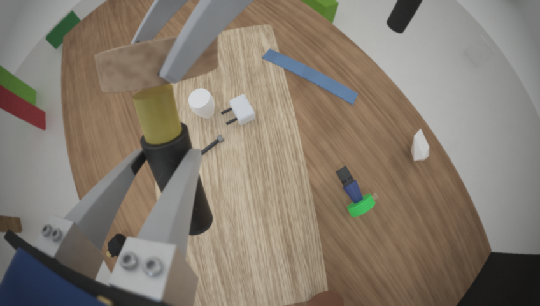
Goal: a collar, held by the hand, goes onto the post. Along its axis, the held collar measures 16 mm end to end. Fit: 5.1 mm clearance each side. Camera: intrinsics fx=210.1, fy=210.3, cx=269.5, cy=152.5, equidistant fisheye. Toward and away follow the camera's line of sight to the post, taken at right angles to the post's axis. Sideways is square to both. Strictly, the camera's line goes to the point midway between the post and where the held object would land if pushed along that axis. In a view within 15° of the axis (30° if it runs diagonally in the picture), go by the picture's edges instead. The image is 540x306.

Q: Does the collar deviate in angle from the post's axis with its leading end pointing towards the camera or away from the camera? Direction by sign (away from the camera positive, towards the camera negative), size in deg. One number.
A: -1.1
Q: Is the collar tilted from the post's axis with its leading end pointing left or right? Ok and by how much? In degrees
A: left, 3.0°
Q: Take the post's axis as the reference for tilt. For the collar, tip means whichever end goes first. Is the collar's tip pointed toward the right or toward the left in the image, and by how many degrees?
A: Toward the left, 3.0°
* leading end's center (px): (159, 72)
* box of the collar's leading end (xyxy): [101, 60, 218, 93]
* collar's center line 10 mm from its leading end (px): (156, 52)
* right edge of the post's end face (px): (172, 85)
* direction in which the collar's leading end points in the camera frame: [-0.03, 0.83, 0.56]
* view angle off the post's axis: 75.0°
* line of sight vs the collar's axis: 80.5°
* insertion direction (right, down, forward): [0.00, 0.80, 0.59]
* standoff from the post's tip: 7.7 mm
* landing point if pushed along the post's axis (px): (162, 87)
